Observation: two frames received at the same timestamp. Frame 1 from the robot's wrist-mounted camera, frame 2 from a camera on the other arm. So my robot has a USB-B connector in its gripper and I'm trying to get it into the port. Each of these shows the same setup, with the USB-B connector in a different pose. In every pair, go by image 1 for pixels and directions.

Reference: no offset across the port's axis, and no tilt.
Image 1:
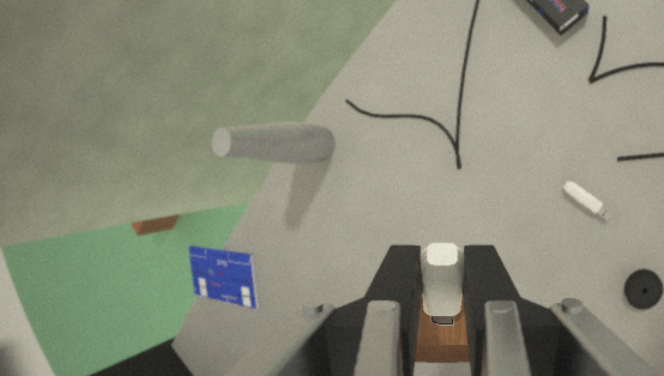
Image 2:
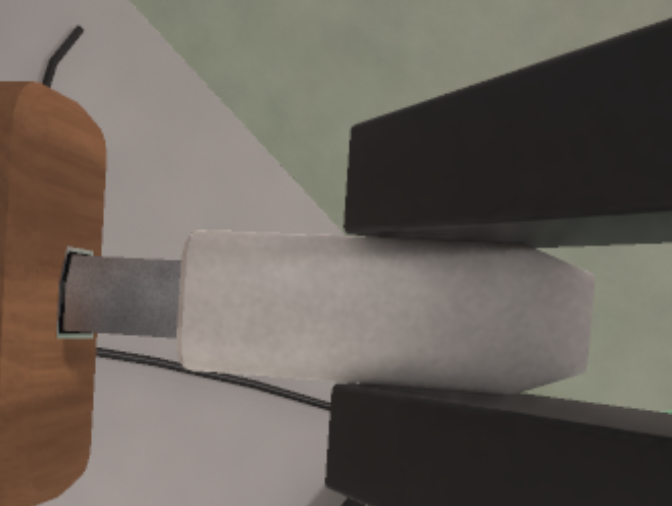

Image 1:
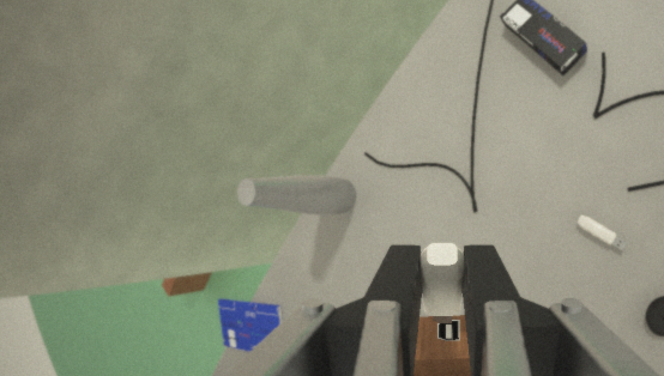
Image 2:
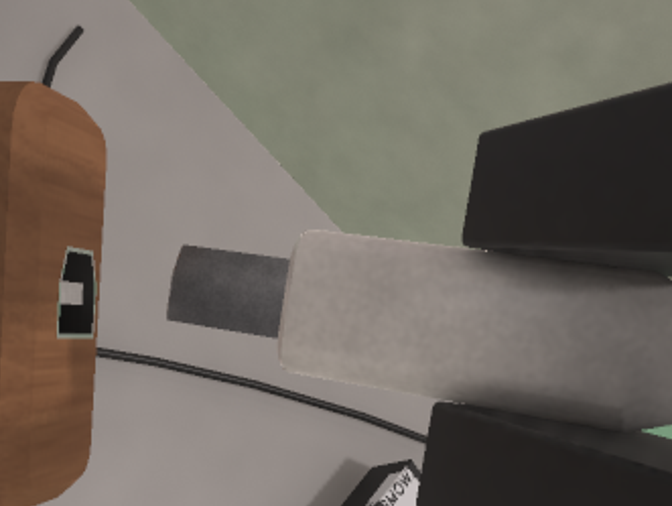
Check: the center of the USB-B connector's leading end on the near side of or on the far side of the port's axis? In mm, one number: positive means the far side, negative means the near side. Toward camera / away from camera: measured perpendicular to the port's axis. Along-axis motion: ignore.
2
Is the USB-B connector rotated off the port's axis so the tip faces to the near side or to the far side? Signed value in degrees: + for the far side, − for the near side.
9
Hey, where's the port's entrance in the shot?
(448, 330)
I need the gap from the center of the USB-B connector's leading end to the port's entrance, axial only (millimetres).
11
